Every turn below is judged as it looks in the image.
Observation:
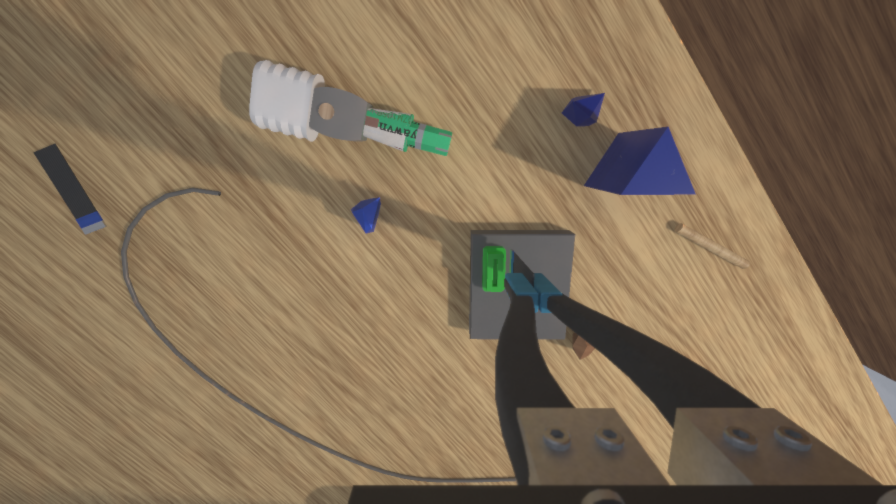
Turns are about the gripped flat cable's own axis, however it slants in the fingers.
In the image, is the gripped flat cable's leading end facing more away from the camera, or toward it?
Away

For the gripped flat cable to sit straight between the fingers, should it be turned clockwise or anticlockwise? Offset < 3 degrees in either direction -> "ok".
ok
